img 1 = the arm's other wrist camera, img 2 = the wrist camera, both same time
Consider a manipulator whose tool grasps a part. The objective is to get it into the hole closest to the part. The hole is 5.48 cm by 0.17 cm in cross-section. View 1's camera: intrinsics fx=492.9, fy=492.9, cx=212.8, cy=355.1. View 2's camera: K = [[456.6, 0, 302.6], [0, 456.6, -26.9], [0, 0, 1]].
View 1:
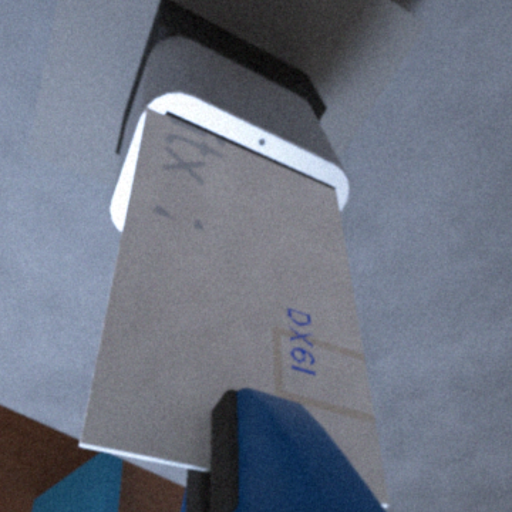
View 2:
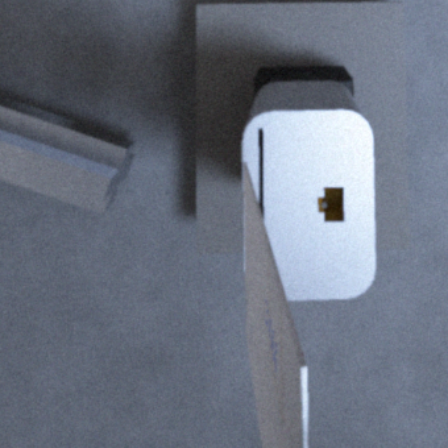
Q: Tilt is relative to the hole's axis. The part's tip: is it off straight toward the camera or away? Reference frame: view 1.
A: Toward, by 9°.

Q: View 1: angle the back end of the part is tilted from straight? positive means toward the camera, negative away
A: -9°

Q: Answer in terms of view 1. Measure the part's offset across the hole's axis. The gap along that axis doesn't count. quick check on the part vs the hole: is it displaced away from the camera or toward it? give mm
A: toward the camera, 7.3 mm

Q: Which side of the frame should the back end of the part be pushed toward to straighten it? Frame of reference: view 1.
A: Right

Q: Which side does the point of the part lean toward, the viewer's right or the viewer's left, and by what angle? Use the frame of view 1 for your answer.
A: The viewer's right, 7°

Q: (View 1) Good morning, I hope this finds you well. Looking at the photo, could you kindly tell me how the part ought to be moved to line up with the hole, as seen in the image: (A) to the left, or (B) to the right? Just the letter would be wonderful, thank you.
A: B

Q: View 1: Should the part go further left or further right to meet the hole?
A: right

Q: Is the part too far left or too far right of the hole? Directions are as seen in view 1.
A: left
